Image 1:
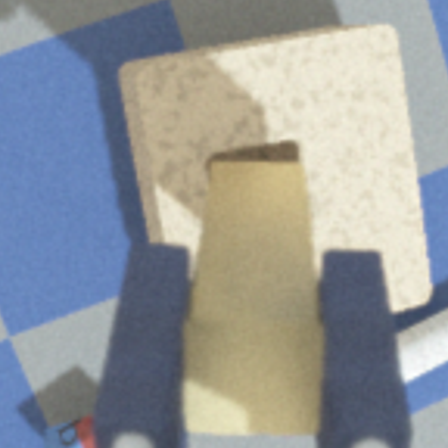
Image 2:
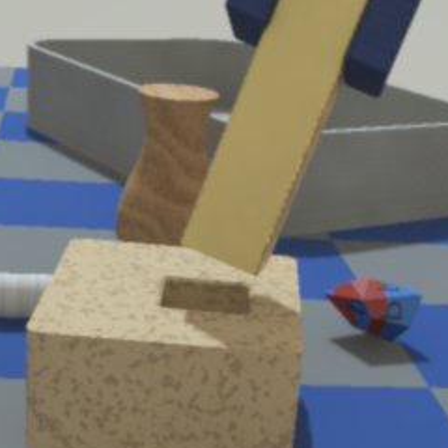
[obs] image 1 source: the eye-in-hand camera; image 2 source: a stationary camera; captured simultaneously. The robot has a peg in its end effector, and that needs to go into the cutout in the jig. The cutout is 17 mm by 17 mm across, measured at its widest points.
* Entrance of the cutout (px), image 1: [260, 193]
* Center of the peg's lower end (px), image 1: [257, 205]
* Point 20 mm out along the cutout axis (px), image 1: [293, 214]
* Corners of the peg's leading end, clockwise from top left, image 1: [211, 160], [305, 163], [301, 249], [210, 246]
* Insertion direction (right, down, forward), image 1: [-0.31, -0.10, 0.95]
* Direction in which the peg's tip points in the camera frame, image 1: [-0.04, -0.30, 0.95]
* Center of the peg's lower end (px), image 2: [223, 256]
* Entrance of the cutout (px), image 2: [206, 294]
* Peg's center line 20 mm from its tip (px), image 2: [263, 158]
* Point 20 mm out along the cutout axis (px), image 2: [213, 194]
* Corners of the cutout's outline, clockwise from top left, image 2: [165, 276], [250, 284], [249, 314], [158, 306]
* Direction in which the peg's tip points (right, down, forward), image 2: [-0.38, 0.90, 0.22]
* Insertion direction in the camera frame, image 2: [-0.09, 0.92, 0.39]
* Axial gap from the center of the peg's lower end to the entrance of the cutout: 0.8 cm
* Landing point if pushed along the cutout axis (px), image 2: [220, 295]
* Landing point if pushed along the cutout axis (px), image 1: [245, 197]
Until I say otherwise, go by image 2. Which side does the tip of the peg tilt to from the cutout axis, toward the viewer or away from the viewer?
Toward
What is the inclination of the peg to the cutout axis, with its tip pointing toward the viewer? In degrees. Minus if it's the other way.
9
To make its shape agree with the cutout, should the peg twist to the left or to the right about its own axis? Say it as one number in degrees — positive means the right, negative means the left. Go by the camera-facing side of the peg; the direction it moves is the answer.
10
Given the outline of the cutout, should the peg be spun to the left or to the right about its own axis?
Right
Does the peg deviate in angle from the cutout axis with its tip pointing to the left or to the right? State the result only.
Left
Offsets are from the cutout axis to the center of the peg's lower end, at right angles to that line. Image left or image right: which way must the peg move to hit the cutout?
Image left
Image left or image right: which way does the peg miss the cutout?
Image right
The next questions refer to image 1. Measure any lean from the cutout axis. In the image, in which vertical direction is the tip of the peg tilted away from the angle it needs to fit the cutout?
Up
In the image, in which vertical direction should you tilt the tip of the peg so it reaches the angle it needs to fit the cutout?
Down
